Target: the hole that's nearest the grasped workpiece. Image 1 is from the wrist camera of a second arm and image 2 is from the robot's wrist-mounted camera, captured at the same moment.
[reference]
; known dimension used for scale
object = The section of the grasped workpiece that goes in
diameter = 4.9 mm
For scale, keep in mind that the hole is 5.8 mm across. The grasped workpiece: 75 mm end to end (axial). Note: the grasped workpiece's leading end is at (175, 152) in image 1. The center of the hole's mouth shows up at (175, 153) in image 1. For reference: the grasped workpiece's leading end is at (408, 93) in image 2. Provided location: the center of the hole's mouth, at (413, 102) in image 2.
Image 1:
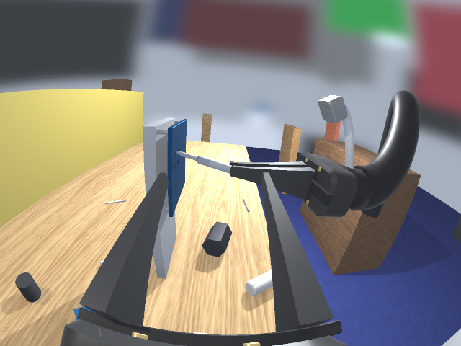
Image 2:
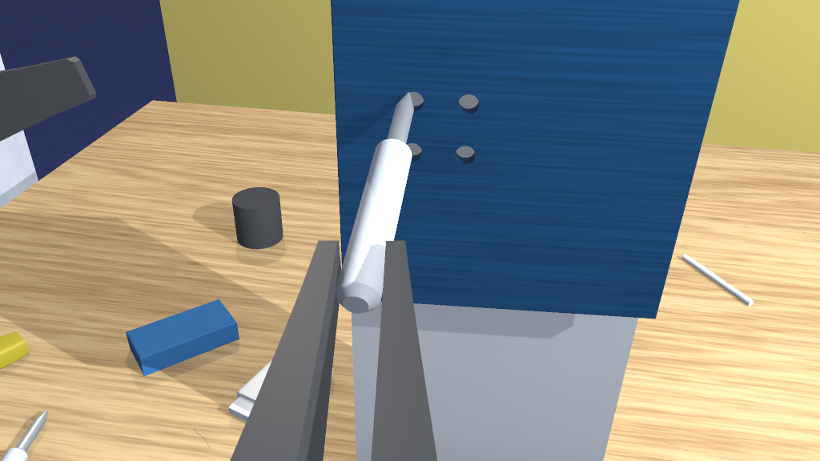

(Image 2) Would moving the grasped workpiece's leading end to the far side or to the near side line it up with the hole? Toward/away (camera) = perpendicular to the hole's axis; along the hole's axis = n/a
far side

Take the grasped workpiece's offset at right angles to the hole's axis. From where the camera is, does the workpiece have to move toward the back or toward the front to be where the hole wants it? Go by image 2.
back

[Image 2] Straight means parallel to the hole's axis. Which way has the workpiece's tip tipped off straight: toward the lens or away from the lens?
Toward the lens, by 14°.

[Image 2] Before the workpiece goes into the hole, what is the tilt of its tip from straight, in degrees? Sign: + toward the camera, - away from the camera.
+14°

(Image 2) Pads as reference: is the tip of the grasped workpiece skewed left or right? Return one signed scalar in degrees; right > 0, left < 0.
8

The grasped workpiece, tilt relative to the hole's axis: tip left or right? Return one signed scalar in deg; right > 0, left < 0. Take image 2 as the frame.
0

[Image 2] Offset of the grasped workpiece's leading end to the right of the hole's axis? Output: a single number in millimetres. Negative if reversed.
-1.8
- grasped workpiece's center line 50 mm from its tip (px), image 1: (218, 165)
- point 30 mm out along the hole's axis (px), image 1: (202, 155)
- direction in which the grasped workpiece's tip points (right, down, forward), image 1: [-0.95, -0.30, -0.11]
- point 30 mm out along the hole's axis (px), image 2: (403, 146)
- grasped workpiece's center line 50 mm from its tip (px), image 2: (377, 218)
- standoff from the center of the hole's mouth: 0.2 mm
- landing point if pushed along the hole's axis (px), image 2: (408, 93)
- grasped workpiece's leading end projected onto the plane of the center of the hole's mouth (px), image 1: (175, 152)

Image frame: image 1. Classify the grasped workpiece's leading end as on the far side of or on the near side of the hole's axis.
near side
